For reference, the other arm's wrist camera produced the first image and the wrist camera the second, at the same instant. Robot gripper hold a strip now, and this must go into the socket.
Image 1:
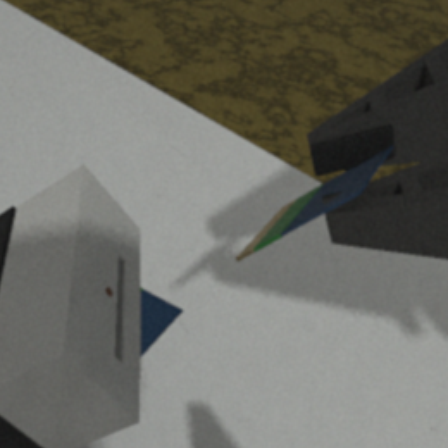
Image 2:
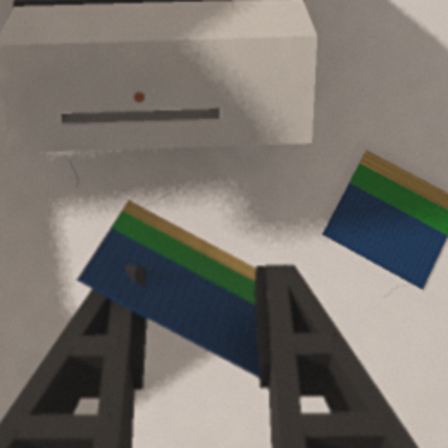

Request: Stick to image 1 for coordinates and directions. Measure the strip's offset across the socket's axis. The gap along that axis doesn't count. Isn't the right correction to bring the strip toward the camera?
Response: Yes
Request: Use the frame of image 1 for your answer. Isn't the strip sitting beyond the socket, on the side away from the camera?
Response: Yes
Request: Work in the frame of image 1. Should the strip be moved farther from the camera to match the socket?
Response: No
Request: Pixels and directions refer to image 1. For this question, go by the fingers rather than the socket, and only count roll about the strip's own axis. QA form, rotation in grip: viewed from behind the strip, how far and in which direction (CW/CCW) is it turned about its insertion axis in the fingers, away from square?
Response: 27° CW
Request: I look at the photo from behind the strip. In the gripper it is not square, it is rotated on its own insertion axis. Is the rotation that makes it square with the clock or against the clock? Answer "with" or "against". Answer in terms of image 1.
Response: against
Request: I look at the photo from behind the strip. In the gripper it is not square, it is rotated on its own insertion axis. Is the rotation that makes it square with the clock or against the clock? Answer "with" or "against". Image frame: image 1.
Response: against
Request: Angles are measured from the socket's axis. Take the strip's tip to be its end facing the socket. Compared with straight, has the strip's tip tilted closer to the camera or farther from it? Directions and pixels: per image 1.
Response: Farther from the camera.
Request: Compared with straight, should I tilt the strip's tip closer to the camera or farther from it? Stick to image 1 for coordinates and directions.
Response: Closer to the camera.
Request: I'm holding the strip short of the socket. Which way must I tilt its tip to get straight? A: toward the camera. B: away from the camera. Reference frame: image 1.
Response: A
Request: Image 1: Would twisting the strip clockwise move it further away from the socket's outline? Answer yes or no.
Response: Yes
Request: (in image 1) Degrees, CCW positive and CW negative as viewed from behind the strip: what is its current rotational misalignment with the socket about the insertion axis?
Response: -27°
